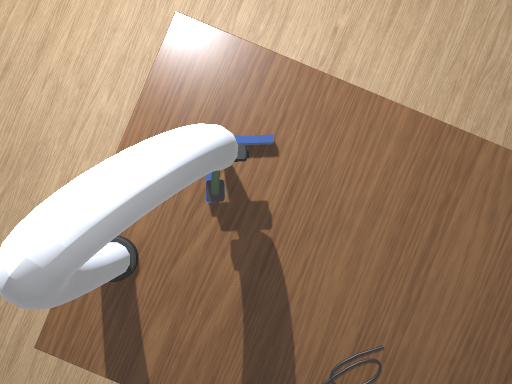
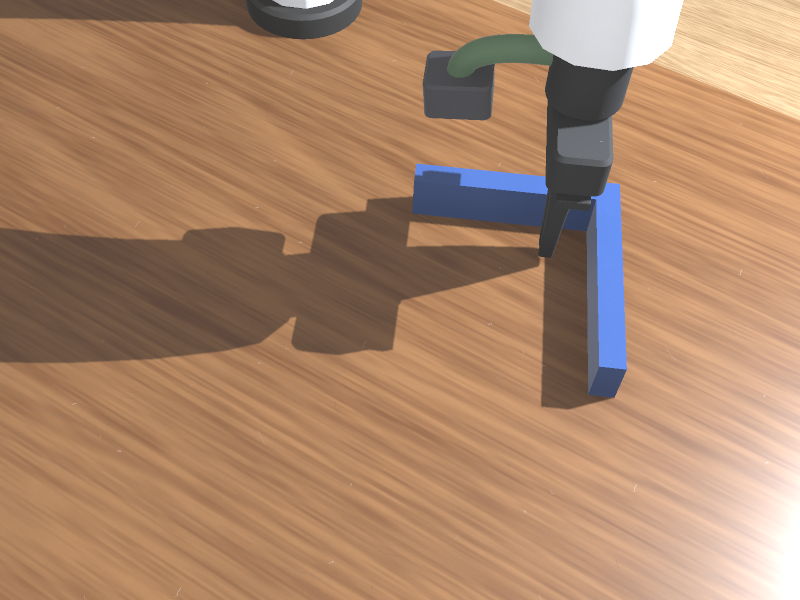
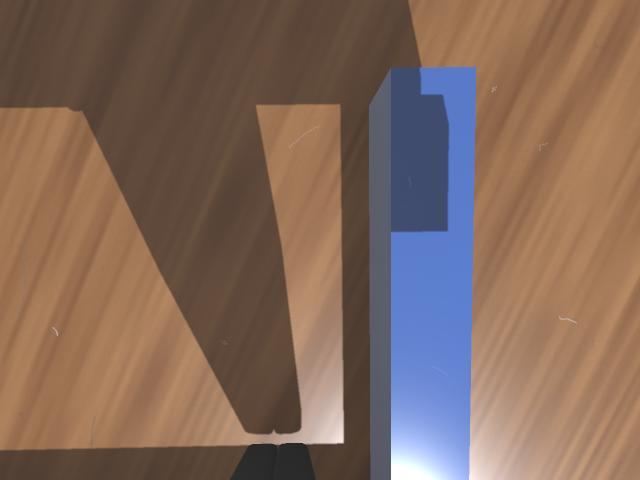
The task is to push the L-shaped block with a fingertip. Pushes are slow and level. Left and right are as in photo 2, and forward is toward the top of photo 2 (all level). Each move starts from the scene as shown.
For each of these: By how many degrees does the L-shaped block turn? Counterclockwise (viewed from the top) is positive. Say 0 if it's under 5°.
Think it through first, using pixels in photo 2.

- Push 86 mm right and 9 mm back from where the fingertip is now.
Center of mass: [556, 243]
Path: [545, 249] to [684, 263]
Looking along the push, its line passes 2 mm left of the center of mass.
That leaves almost no lever to turn it.
Answer: 0

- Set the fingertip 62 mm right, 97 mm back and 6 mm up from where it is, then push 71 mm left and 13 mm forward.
Center of mass: [556, 243]
Path: [671, 379] to [544, 358]
Looking along the push, its line passes 83 mm left of the center of mass.
Pushing on the left turns it clockwise.
Answer: -23

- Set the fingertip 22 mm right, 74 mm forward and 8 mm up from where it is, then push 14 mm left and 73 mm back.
Center of mass: [556, 243]
Path: [570, 155] to [561, 240]
Looking along the push, its line passes 3 mm left of the center of mass.
That leaves almost no lever to turn it.
Answer: 0

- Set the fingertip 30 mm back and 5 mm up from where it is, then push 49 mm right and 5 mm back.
Center of mass: [556, 243]
Path: [551, 283] to [632, 291]
Looking along the push, its line passes 28 mm right of the center of mass.
Pushing on the right turns it counterclockwise.
Answer: 11

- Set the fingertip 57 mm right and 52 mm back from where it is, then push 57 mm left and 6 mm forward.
Center of mass: [556, 243]
Path: [649, 318] to [553, 308]
Looking along the push, its line passes 43 mm left of the center of mass.
Pushing on the left turns it clockwise.
Answer: -21

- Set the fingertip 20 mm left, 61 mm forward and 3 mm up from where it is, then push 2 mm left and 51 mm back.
Center of mass: [556, 243]
Path: [506, 173] to [508, 233]
Looking along the push, its line passes 29 mm right of the center of mass.
Pushing on the right turns it counterclockwise.
Answer: 17

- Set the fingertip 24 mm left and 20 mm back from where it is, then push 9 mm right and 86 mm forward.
Center of mass: [556, 243]
Path: [508, 274] to [514, 171]
Looking along the push, its line passes 28 mm left of the center of mass.
Pushing on the left turns it clockwise.
Answer: -17

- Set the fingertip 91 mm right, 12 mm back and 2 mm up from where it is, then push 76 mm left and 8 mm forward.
Center of mass: [556, 243]
Path: [693, 265] to [570, 253]
The line of the push goes through the center of mass.
That leaves almost no lever to turn it.
Answer: 0
